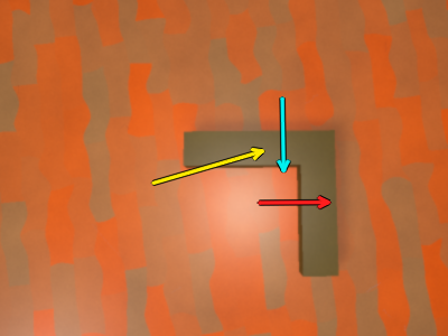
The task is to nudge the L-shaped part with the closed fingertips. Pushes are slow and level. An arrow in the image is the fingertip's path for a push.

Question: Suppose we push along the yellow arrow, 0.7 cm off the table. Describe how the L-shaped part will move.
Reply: It slides, and turns clockwise by about 20° (seen from above).
